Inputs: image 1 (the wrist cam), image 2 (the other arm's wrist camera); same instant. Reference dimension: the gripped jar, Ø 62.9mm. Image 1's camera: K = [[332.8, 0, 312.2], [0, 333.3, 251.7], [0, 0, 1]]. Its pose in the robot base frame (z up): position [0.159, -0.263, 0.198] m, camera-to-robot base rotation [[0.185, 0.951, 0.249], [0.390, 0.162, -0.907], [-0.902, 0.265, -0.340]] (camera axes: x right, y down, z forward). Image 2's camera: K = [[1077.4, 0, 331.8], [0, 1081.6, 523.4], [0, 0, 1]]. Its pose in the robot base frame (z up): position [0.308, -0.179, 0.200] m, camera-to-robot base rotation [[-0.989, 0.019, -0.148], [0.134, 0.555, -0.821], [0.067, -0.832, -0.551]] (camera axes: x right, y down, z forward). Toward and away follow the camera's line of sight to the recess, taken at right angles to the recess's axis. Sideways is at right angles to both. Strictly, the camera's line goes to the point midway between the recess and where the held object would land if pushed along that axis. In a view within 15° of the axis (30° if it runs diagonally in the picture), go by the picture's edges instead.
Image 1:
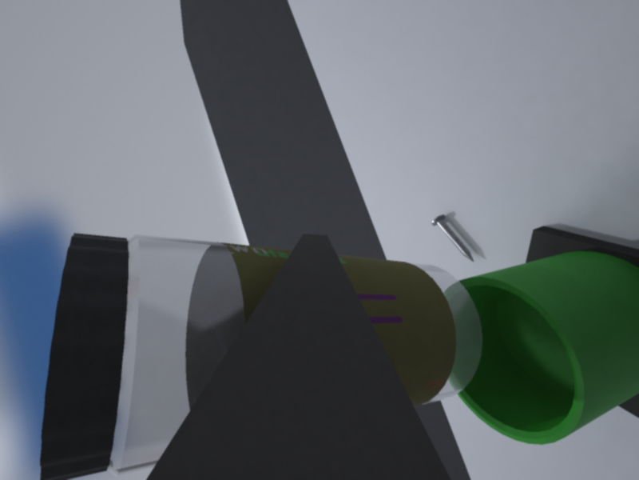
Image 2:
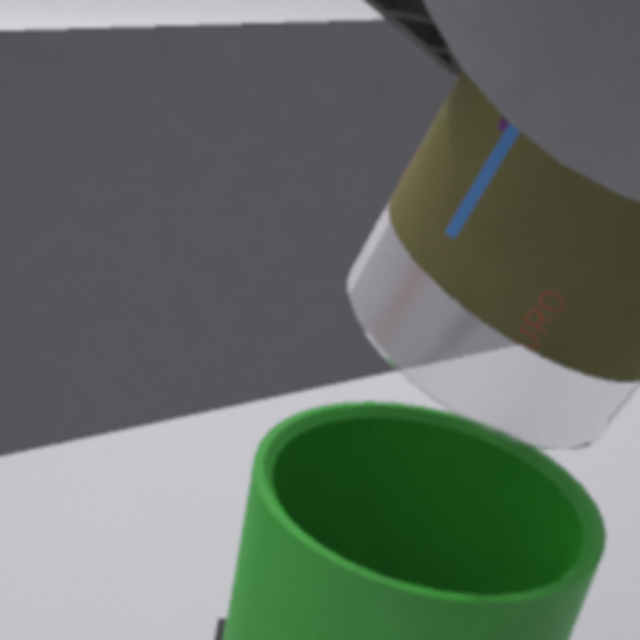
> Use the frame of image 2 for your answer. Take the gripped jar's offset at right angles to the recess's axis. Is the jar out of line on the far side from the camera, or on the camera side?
On the far side from the camera, 24.5 mm.

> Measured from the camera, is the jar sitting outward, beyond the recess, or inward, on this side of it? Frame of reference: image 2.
Outward

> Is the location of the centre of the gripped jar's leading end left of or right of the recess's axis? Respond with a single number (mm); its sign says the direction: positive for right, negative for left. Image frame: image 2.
1.4

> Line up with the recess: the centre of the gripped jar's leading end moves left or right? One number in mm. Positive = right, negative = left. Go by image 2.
-1.4

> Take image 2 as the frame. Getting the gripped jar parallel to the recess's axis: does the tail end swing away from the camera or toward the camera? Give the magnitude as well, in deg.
away, 1°

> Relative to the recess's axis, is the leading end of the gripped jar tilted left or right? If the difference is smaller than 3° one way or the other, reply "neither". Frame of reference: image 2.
left

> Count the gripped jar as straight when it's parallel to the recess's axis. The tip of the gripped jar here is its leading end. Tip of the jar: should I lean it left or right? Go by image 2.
Right.
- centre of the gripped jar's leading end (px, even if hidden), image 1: (421, 329)
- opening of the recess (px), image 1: (492, 356)
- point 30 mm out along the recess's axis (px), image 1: (441, 376)
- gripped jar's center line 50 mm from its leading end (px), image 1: (338, 333)
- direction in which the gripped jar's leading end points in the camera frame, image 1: [0.84, 0.09, 0.53]
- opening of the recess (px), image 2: (430, 488)
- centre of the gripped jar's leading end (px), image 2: (475, 354)
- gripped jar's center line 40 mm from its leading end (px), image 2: (585, 190)
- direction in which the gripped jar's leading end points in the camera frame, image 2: [-0.45, 0.69, 0.57]
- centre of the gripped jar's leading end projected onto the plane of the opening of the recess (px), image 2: (452, 437)
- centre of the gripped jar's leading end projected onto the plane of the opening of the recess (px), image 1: (452, 319)

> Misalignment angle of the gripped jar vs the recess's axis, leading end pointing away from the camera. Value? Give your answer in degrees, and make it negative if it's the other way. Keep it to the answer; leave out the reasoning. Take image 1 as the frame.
15
